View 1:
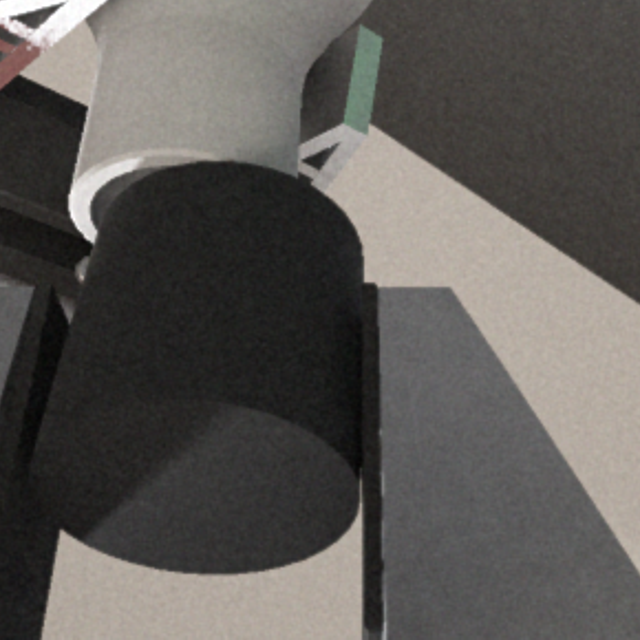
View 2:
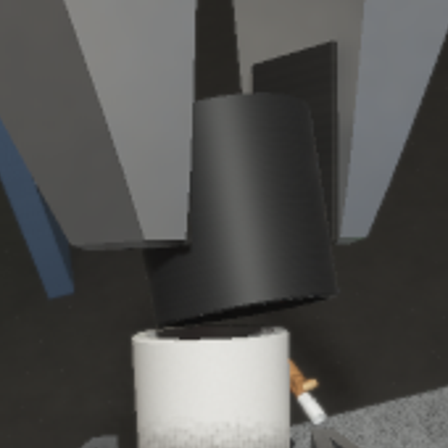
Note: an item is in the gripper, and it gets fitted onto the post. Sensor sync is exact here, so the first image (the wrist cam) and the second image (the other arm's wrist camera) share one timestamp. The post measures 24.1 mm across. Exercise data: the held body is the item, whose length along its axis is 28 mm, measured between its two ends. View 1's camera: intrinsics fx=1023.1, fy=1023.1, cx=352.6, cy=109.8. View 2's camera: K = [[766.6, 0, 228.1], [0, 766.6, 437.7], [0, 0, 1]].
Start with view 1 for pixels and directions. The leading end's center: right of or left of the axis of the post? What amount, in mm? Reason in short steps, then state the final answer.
Leading end at (231, 256), post at (183, 220)
Gap along the axis ≈ 2.8 mm
Pushed straight on, it lands at (233, 234)
Its miss has a component of 51.2 px right
Scale that way ≈ 9.35 px/mm
Offset = 51.2 / 9.35 = 5.5 mm
Answer: 5.5 mm right

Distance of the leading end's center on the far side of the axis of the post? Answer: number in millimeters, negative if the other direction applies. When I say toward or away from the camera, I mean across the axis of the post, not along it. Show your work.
View 1: leading end at (231, 256), post at (183, 220)
View 2: leading end at (246, 312), post at (210, 332)
Let g be the gap along the axis, d the offset away from view 1's camera, and s the offset to the right in view 1
s ≈ 5.5 mm
In view 1 it looks 3.3 mm out along the axis: 0.84 g + 0.54 d - 0.02 s = 3.3
In view 2 it looks 2.9 mm out along the axis: 1.0 g - 0.08 d + 0.05 s = 2.9
Solving: g = 2.8 mm, d = 2.0 mm
Answer: 2.0

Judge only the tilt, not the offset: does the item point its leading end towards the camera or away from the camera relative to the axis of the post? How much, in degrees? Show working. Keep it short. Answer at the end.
If it were straight, the item would be seen about 59° from end-on
It's seen about 48° from end-on
Its tail end leans 59 - 48 = 11° towards the camera, so its leading end points away from the camera
Answer: 11° away

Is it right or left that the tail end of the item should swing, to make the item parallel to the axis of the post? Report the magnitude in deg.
3° right

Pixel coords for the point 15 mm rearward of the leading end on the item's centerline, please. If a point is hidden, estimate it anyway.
(214, 373)

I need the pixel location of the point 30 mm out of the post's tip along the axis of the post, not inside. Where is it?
(147, 506)

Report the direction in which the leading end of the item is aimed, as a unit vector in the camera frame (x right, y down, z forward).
[0.02, -0.64, 0.77]

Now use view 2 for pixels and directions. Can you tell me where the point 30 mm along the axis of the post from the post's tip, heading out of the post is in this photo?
(202, 123)

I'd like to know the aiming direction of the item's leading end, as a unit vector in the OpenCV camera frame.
[0.17, 0.98, 0.10]

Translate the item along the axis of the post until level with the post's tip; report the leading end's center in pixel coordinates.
(247, 330)
